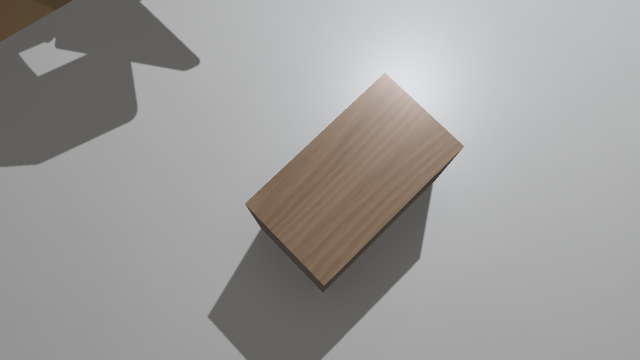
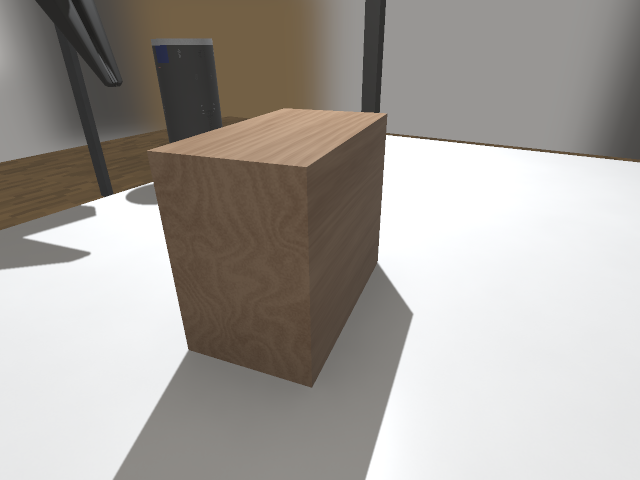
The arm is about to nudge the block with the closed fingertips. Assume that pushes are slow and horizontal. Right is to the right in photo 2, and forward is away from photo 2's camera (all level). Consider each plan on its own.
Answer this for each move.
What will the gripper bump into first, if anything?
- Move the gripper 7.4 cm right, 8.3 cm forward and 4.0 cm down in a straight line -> The can
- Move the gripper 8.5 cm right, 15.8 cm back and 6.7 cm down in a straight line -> The block
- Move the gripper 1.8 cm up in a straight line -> Nothing
